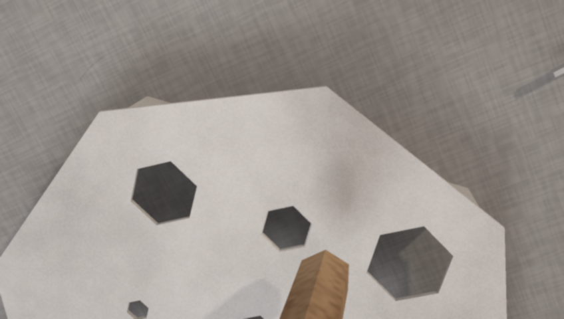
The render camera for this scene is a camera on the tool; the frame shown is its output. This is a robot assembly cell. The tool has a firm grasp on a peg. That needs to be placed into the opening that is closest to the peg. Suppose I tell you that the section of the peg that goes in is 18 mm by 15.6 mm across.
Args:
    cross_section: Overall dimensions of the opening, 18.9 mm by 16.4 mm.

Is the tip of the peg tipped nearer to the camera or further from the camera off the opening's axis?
Further
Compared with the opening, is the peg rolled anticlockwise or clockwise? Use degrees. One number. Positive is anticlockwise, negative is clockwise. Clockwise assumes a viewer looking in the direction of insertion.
15
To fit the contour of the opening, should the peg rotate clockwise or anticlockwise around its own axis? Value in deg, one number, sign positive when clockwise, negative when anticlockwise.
15
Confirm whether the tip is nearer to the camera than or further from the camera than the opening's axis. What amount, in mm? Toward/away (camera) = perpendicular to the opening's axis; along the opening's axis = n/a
Further, 3.1 mm
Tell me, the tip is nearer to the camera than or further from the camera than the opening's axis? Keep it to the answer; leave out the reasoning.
Further
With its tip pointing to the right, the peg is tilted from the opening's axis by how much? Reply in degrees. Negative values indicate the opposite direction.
6
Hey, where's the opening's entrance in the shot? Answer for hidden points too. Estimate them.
(286, 229)
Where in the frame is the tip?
(324, 274)
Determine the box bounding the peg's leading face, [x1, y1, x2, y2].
[301, 250, 348, 298]
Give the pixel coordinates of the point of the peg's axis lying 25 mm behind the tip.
(314, 312)
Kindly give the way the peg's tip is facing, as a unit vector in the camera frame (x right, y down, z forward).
[0.19, -0.25, 0.95]
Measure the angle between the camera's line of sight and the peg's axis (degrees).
27°
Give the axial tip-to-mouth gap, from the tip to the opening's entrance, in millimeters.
25.1 mm
